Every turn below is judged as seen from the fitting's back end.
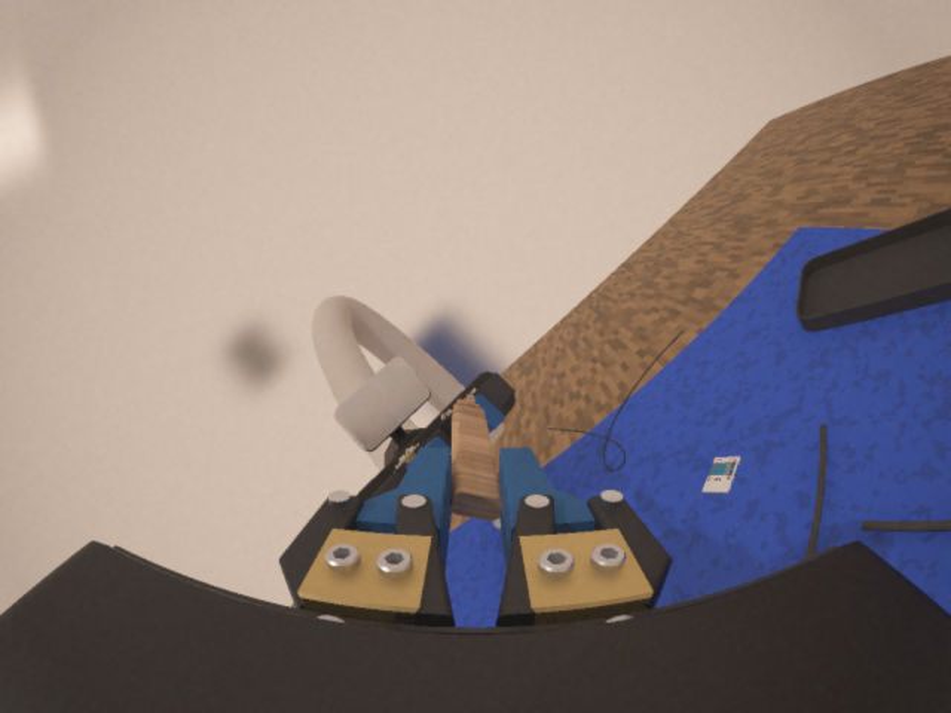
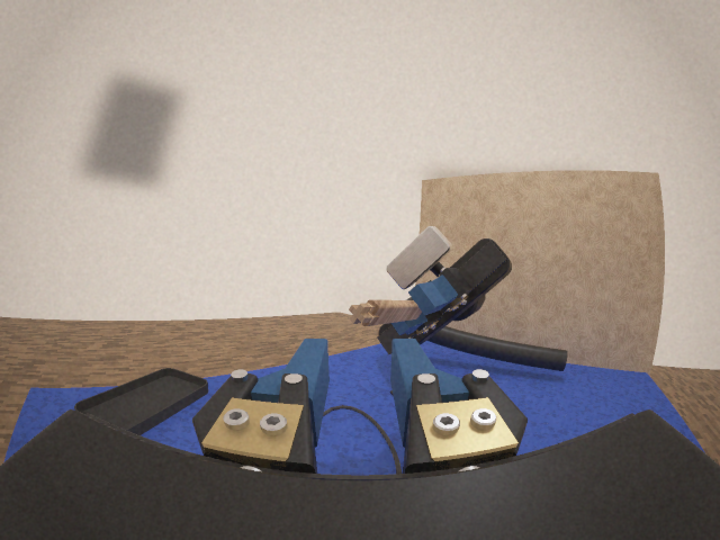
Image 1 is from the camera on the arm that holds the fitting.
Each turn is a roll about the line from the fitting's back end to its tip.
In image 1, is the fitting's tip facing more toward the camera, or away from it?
Away

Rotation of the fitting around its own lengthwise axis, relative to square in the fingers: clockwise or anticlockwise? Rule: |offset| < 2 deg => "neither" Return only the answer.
Clockwise

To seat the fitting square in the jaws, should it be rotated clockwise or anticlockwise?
Anticlockwise
